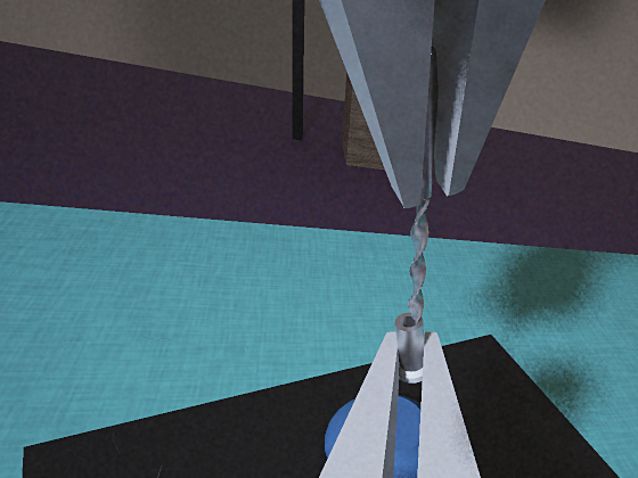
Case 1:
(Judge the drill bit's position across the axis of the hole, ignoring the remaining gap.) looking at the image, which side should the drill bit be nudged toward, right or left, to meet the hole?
left
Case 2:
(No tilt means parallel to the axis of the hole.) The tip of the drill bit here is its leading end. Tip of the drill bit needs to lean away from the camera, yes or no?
Yes
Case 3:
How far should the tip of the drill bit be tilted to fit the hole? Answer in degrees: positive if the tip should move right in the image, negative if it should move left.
+5°
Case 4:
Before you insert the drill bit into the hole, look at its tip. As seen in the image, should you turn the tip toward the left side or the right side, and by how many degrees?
The right side, 5 degrees
